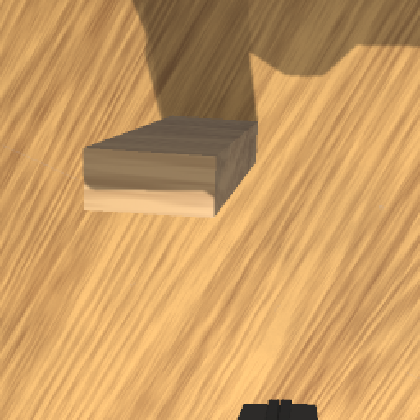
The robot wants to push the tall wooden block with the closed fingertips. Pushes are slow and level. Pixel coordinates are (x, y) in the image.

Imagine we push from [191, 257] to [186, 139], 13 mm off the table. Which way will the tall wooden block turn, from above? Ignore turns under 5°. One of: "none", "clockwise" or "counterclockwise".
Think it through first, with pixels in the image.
In the image, it goes mostly up.
The center of mass is at [188, 156]. Projected to the push's height, it's at [207, 143].
The push's line passes left of the center of mass.
Pushing up, left of the center of mass, turns it clockwise.
Answer: clockwise
